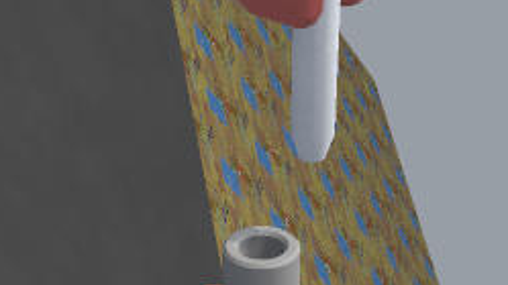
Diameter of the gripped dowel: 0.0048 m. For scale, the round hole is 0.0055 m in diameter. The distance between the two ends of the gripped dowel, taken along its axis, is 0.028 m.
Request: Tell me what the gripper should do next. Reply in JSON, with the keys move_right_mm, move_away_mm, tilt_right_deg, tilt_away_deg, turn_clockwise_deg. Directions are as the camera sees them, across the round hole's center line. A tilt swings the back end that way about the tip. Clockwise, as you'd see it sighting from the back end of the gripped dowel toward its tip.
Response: {"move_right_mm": -5.5, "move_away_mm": -0.3, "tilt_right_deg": 0, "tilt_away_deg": 0, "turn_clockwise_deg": 0}
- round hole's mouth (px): x=261, y=244
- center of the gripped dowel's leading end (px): x=311, y=156
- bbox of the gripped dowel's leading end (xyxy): [298, 150, 324, 162]
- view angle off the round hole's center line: 57.5 degrees
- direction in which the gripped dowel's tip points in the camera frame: [-0.03, 0.82, 0.57]
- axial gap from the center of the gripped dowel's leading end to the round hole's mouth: 11.6 mm
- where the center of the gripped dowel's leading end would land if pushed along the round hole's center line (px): x=309, y=244
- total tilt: 0.0 degrees
